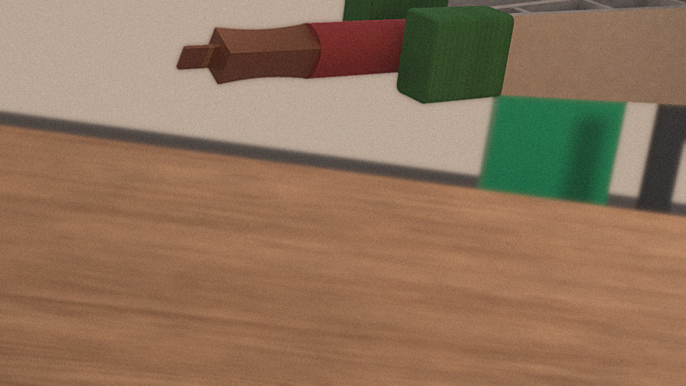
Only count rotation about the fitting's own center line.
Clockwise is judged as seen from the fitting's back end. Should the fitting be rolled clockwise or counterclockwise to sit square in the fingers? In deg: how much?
Clockwise, 27°

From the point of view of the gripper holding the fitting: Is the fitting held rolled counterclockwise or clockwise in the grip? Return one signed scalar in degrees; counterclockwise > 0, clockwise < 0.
+27
